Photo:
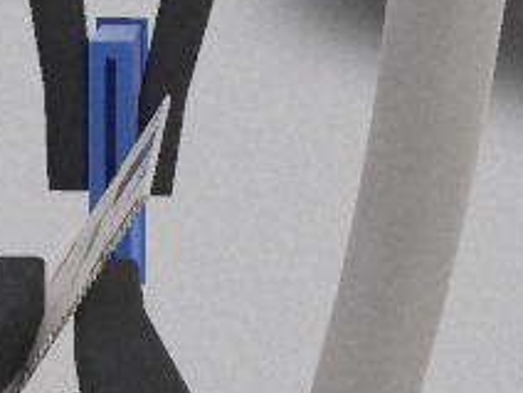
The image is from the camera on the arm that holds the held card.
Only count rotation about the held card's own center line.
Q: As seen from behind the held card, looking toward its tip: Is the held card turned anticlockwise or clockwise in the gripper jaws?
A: Clockwise
